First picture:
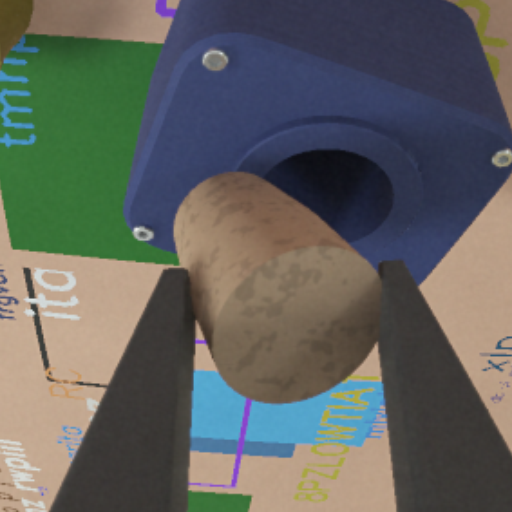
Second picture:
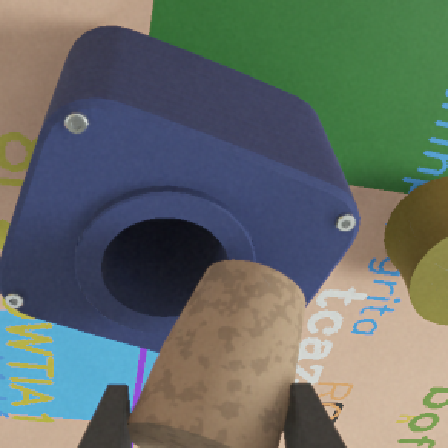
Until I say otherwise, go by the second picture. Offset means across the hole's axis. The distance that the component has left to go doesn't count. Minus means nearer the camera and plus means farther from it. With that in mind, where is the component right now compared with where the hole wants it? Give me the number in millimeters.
+2.2 mm
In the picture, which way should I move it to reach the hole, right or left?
left
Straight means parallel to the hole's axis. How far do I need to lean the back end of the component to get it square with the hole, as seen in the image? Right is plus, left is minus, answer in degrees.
23°
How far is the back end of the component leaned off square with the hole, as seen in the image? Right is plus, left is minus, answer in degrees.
-23°
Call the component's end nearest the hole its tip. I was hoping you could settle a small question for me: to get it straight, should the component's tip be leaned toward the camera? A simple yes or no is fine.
No
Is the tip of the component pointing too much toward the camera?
Yes
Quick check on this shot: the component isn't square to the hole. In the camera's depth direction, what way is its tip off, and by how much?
Toward the camera, 17°
